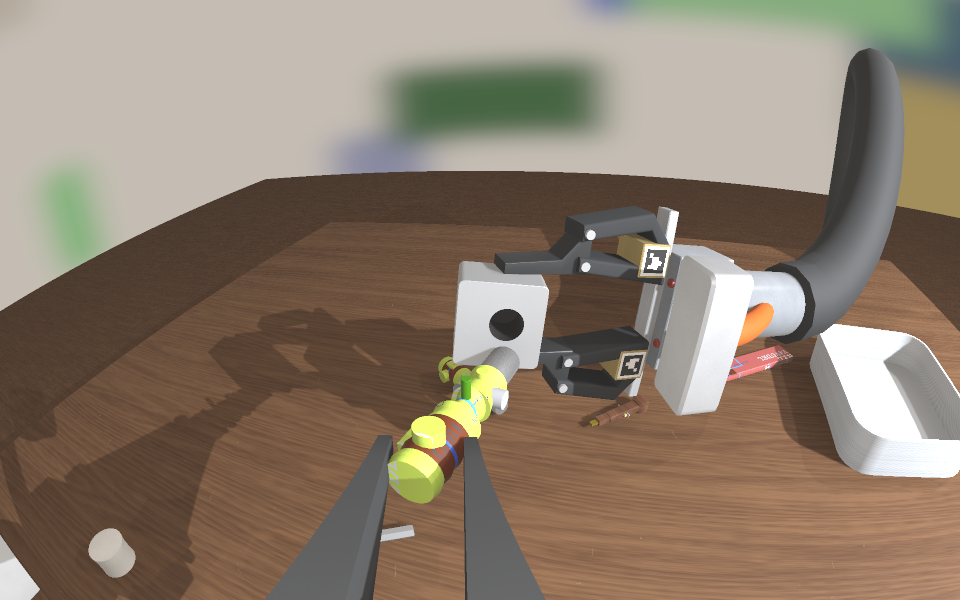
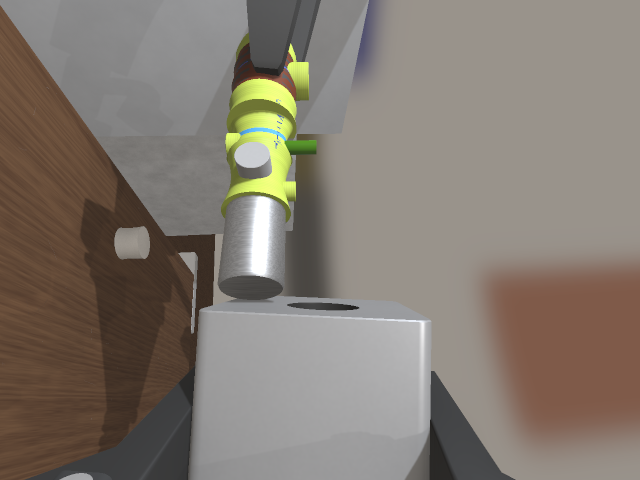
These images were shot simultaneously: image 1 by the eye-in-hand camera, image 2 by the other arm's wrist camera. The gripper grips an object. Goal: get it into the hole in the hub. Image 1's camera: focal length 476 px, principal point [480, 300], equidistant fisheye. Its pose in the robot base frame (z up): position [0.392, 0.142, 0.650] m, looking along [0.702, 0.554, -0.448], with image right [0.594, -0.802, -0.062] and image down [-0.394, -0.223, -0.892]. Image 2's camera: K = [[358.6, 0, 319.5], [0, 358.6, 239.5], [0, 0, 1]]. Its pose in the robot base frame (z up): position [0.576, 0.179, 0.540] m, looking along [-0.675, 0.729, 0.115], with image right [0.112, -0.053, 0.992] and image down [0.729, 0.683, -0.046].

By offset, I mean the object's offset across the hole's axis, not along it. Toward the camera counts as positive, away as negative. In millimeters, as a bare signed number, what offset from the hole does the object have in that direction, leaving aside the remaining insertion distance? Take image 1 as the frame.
-14.7
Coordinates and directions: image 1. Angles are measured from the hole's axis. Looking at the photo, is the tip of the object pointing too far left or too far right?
It's pointing too far right.
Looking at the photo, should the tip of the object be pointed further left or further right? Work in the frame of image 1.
It should be pointed further left.
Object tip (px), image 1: [505, 359]
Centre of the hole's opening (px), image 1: [506, 325]
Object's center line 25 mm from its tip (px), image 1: [482, 390]
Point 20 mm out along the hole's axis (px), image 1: [510, 346]
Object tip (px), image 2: [251, 288]
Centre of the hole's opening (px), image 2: [323, 306]
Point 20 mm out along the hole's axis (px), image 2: [326, 210]
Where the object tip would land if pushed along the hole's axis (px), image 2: [250, 303]
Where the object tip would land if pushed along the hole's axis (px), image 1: [504, 356]
